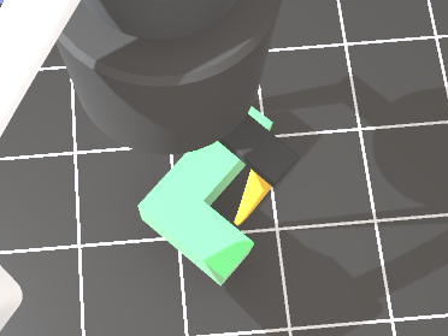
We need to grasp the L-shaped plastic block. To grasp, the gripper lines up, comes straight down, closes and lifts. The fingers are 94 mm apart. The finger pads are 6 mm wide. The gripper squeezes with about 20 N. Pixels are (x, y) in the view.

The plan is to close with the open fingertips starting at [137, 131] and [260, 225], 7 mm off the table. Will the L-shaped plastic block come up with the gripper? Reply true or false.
true
